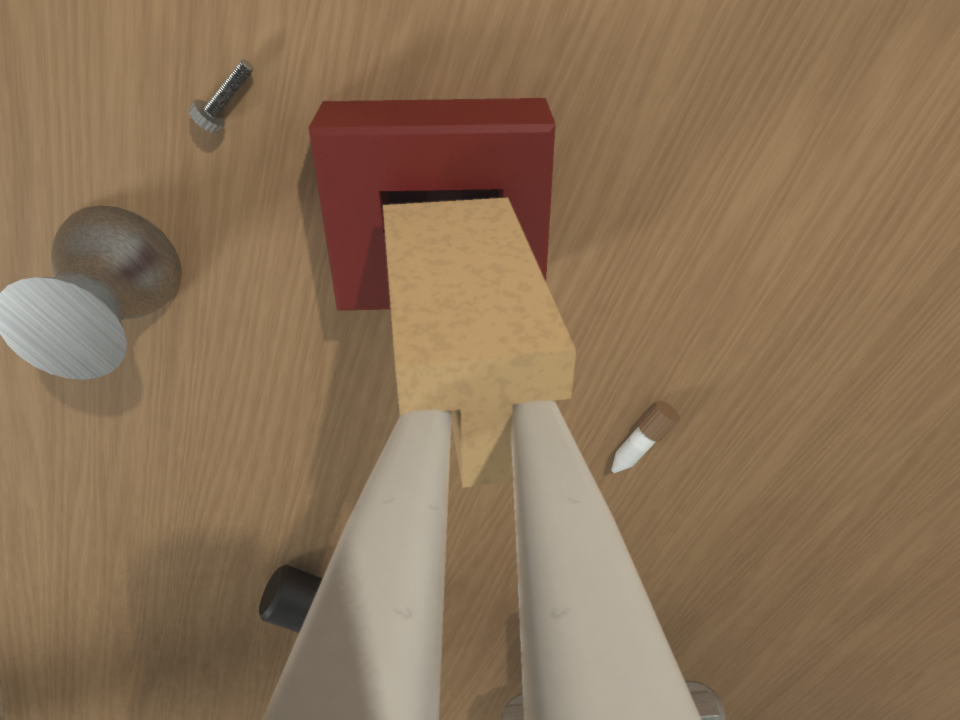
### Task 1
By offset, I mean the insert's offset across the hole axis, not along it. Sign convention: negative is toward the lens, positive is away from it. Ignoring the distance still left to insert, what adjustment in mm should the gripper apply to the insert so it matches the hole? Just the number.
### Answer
1
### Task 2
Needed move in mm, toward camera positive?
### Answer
-1 mm
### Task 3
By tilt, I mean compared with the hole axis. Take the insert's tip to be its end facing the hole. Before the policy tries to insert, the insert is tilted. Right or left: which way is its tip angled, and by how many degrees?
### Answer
Left, 7 degrees
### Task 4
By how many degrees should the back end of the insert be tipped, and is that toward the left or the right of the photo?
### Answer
7°, toward the left.
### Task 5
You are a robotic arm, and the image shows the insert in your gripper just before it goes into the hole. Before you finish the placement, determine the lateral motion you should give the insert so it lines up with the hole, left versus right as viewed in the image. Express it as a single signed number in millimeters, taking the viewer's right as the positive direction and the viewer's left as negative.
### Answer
-1 mm
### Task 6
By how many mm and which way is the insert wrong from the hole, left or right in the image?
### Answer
1 mm right
